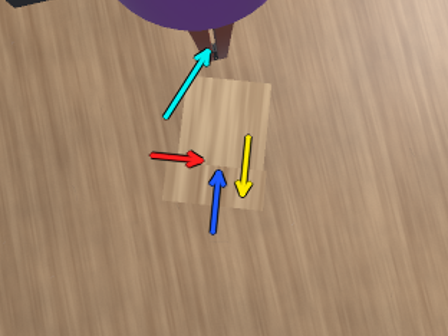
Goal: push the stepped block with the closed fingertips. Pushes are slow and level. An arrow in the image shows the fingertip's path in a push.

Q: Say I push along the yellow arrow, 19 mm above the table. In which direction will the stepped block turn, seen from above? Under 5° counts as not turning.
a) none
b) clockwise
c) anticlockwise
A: b
